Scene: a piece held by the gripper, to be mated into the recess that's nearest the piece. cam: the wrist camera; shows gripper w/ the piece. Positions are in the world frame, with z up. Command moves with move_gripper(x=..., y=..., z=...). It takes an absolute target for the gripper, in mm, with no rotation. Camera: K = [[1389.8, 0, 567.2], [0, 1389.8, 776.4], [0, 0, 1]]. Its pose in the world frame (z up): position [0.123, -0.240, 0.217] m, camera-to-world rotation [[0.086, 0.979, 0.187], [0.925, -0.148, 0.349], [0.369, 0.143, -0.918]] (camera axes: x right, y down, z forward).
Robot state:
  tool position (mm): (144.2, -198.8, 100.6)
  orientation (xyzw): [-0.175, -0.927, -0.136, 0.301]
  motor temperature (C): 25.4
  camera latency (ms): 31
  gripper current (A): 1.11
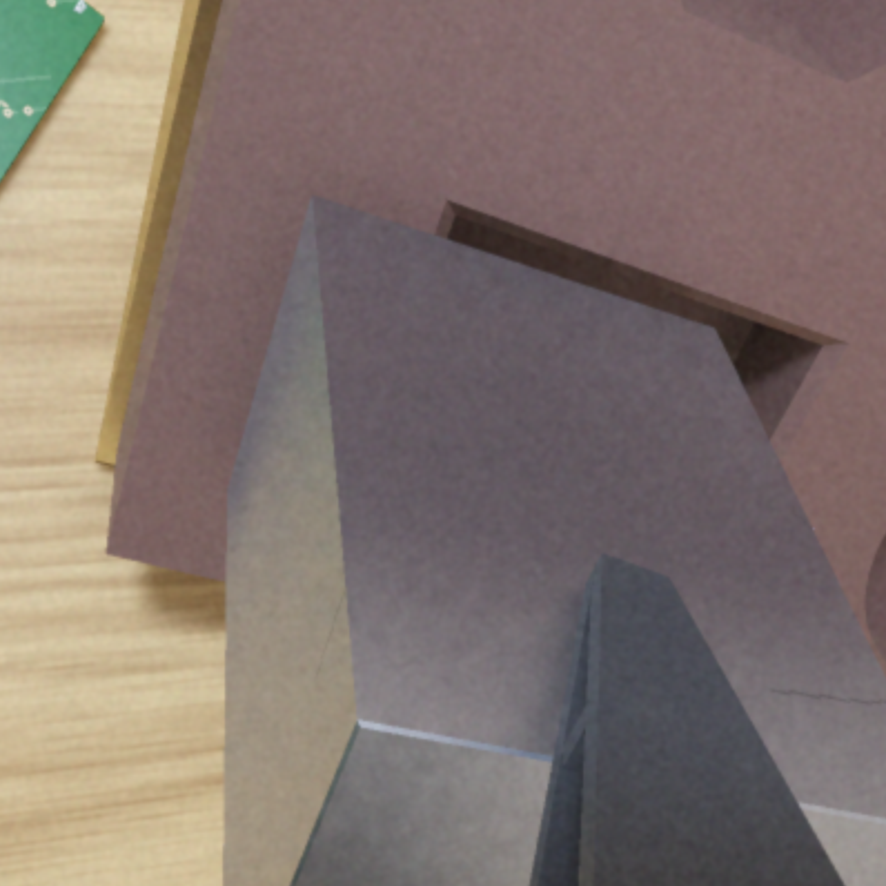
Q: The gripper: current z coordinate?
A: 100.6 mm
